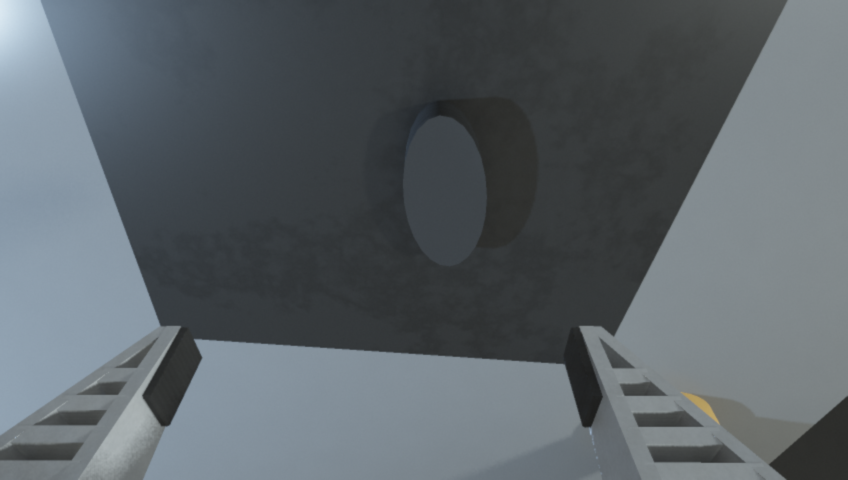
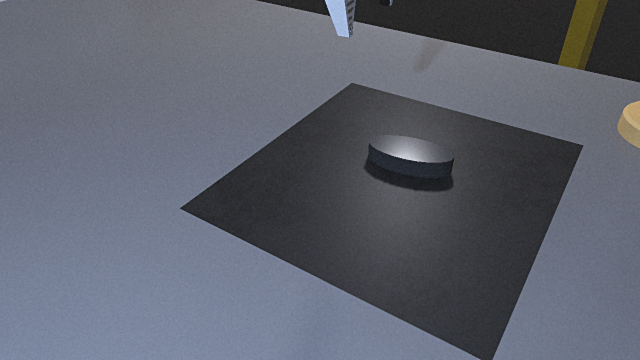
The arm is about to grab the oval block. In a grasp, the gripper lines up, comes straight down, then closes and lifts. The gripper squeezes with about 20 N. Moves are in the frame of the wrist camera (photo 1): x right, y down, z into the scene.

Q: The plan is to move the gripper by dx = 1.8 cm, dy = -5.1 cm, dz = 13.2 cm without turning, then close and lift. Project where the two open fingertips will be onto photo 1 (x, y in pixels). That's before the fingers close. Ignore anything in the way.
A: (366, 179) and (519, 178)

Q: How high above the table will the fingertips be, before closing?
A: 0.3 cm

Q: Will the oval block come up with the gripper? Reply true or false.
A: true

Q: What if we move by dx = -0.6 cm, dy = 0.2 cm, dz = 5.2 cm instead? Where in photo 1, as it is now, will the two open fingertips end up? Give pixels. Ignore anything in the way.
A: (259, 311) and (496, 311)

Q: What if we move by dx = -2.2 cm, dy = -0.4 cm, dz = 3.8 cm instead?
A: (185, 298) and (447, 298)

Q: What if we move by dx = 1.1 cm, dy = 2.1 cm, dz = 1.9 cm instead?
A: (281, 409) and (589, 409)
